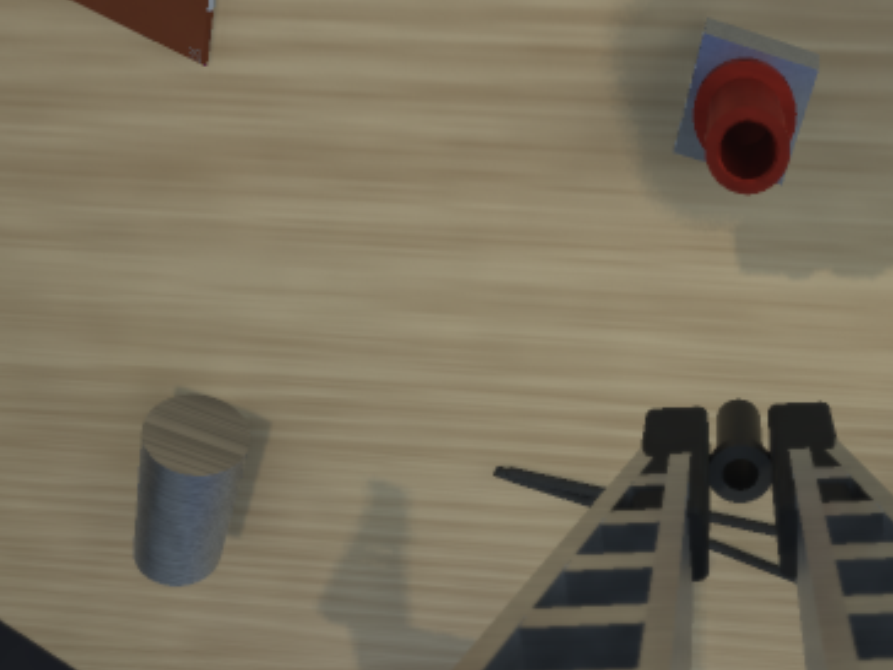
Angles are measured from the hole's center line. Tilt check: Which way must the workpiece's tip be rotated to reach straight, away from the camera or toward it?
The tip must be rotated 4° toward the camera.
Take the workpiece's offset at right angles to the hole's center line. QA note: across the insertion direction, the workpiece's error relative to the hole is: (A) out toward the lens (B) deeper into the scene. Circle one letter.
B
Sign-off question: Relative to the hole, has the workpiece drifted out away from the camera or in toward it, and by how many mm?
Out away from the camera, 37.8 mm
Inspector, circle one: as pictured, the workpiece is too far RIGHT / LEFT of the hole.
Left
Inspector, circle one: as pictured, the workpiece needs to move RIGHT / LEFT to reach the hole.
Right
